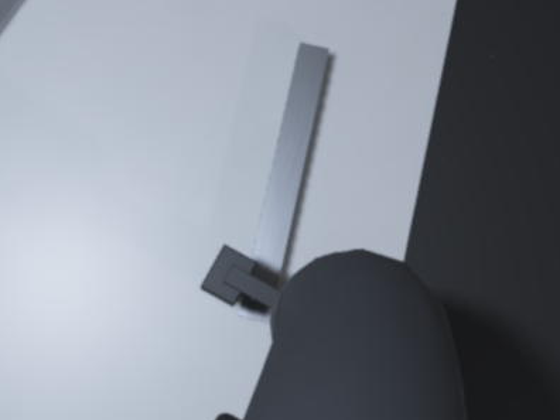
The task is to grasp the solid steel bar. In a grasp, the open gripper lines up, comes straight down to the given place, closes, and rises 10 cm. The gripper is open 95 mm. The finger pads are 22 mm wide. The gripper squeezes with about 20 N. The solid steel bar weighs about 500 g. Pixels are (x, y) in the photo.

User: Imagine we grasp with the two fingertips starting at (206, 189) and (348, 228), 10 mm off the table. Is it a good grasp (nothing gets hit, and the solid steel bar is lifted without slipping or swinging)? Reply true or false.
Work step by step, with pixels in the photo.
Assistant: Way in: clear.
The fingers overlap it by 8 mm from their tips.
Width at the pads: 19 mm
Once gripped, the pads press on it head-on.
Weight: about 500 g
Center of mass: (283, 181), 19 mm horizontally from the middle of where it's gripped
The pads can hold that.
Answer: true
